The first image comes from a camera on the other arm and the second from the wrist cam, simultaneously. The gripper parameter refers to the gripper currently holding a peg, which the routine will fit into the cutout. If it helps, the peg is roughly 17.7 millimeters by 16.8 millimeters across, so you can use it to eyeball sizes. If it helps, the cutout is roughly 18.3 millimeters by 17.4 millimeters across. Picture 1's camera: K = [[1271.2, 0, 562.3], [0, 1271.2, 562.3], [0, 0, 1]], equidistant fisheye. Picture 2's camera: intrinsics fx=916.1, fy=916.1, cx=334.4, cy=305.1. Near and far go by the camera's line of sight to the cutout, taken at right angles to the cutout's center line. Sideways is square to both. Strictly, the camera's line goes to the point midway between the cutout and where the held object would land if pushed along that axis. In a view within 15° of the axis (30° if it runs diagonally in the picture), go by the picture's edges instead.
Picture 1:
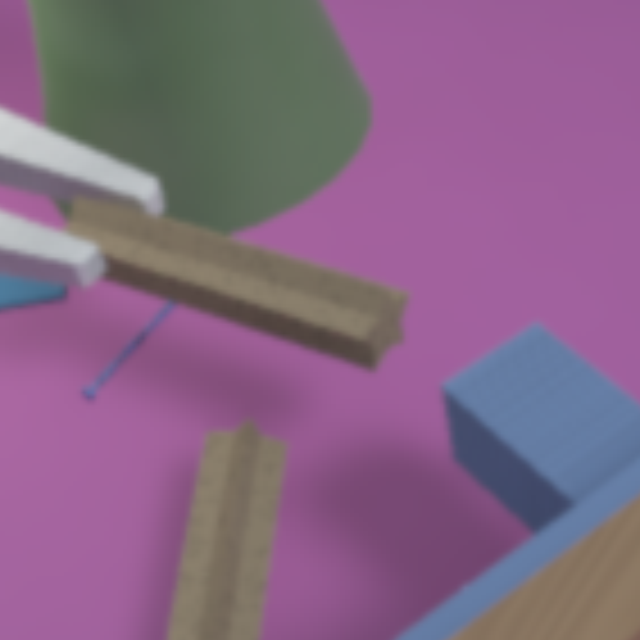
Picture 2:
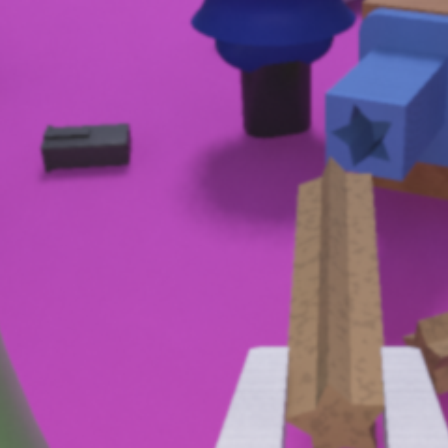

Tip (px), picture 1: (388, 327)
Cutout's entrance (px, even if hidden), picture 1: (494, 391)
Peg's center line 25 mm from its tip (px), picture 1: (285, 293)
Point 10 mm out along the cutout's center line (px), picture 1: (460, 363)
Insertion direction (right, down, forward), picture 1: [0.66, 0.61, -0.43]
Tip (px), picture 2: (337, 190)
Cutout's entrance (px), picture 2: (363, 137)
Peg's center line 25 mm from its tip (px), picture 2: (337, 243)
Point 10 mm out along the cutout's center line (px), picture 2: (350, 152)
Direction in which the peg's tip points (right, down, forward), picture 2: [0.00, -0.57, 0.82]
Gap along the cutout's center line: 28.4 mm
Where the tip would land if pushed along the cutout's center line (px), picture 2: (376, 144)
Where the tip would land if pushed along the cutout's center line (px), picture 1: (479, 406)
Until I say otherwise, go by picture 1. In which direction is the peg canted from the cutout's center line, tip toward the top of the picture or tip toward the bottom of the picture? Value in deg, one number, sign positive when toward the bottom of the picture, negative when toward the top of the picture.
-20
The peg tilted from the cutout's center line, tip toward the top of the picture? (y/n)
Yes
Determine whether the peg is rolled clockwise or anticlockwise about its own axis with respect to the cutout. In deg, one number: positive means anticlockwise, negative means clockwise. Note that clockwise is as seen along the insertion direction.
-8
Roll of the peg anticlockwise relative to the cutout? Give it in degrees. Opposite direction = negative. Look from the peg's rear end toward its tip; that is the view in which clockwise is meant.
-8
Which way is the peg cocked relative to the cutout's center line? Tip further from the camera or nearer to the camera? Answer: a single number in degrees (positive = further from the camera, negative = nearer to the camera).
10
